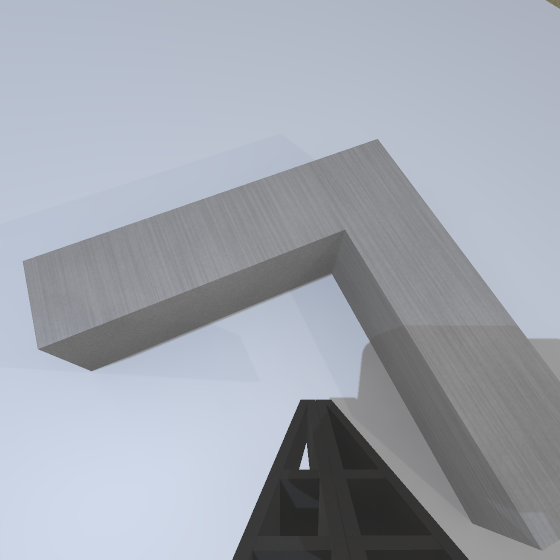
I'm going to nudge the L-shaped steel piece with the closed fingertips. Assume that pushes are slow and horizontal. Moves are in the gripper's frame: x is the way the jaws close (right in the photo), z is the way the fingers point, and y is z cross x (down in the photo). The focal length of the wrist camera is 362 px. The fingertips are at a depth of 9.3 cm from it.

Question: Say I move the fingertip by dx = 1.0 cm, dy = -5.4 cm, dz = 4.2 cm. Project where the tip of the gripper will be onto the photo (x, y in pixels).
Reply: (336, 200)

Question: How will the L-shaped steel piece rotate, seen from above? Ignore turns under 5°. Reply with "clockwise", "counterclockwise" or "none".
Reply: none
